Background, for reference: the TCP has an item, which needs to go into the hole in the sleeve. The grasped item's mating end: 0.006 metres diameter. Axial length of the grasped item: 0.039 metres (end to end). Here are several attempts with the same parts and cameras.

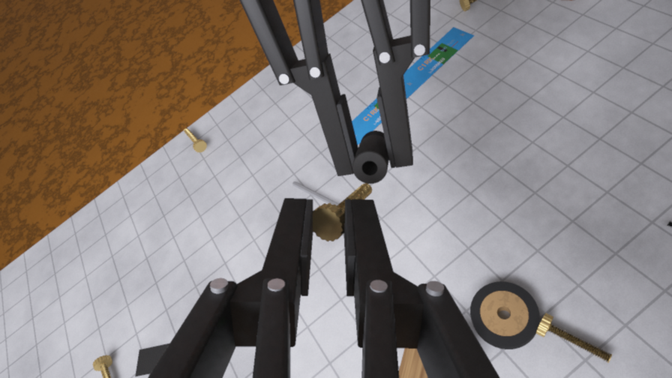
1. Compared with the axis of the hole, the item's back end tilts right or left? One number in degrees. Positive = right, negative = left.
-17.4

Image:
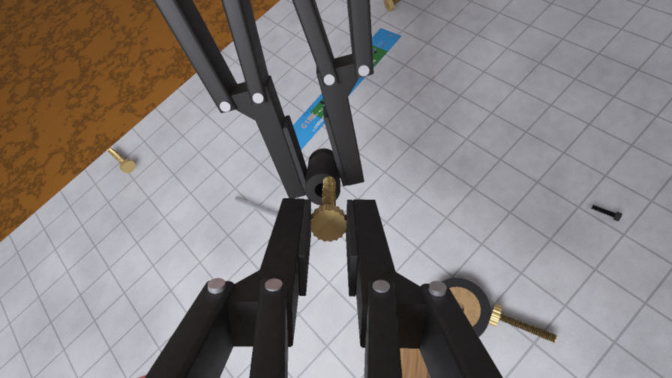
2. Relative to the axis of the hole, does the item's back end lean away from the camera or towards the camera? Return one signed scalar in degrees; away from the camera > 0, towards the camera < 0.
0.0
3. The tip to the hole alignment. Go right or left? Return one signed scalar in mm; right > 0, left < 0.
-3.0
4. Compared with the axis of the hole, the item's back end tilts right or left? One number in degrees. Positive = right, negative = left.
0.0

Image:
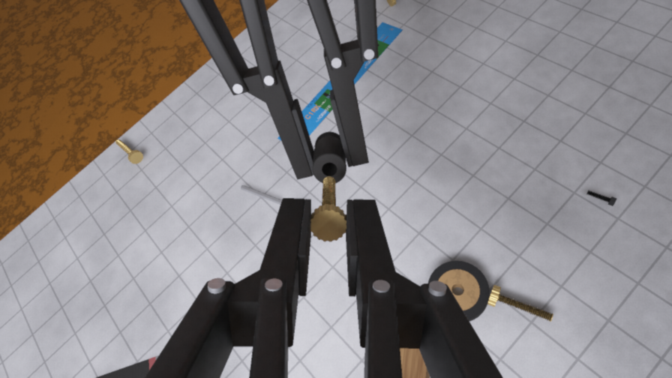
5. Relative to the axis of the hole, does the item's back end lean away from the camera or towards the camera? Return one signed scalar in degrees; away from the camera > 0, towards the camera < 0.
0.0
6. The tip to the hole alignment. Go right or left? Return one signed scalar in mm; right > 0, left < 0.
0.0
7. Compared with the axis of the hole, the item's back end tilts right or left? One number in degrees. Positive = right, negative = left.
0.0

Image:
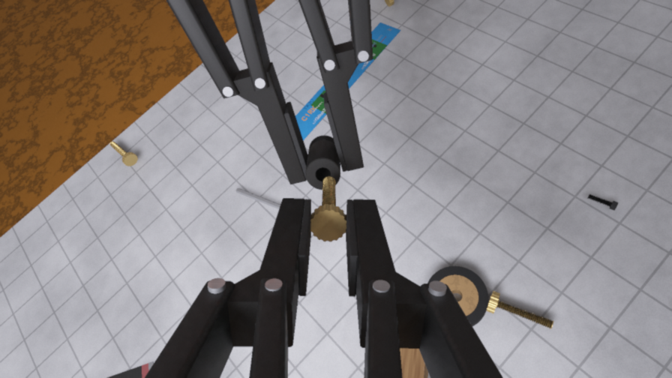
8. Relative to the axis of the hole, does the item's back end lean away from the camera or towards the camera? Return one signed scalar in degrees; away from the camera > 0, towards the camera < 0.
0.0
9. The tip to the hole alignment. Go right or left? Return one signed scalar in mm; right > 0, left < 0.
-3.0
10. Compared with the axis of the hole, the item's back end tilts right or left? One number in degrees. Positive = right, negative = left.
0.0

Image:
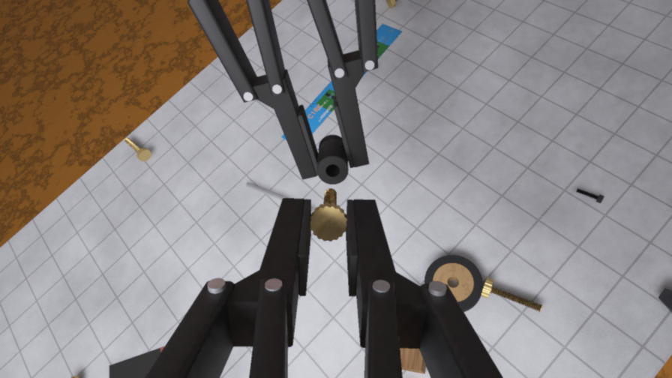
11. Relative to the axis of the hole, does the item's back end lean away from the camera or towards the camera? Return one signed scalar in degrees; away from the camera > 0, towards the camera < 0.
-10.9
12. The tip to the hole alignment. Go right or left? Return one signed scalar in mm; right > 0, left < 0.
1.0
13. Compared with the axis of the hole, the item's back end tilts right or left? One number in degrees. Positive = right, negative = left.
-1.0

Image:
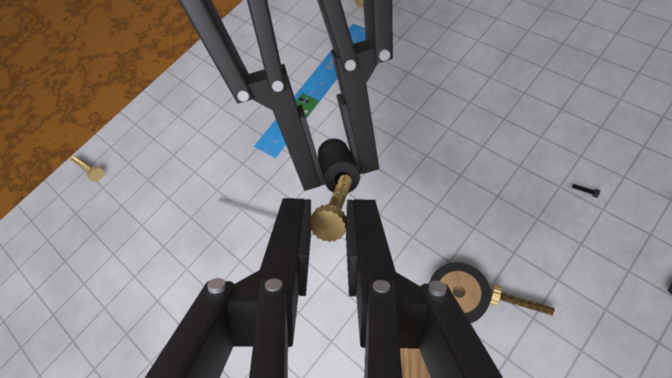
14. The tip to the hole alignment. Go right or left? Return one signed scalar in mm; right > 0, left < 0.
-1.2
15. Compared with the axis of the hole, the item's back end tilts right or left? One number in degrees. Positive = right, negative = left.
-19.1

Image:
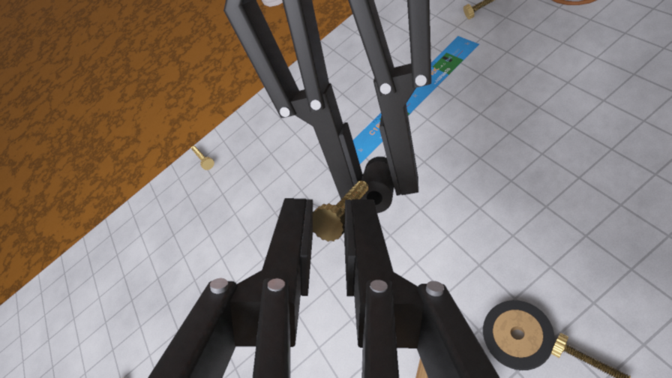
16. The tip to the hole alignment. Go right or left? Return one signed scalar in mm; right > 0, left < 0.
6.7
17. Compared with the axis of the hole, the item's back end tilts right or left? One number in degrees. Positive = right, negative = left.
-13.5

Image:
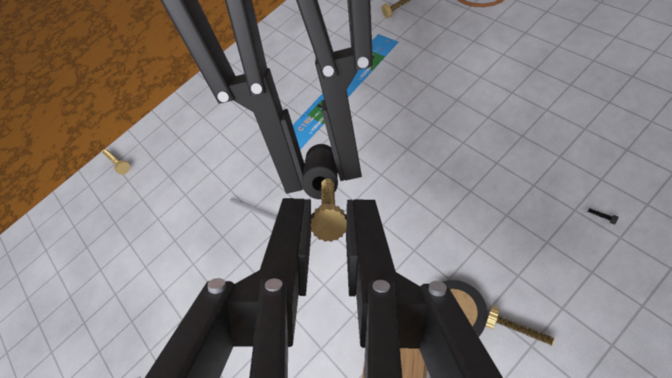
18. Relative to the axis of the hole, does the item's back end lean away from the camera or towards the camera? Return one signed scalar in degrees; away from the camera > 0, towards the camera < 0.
-0.2
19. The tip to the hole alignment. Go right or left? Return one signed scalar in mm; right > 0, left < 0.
-3.6
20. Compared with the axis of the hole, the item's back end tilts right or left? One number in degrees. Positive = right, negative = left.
0.9
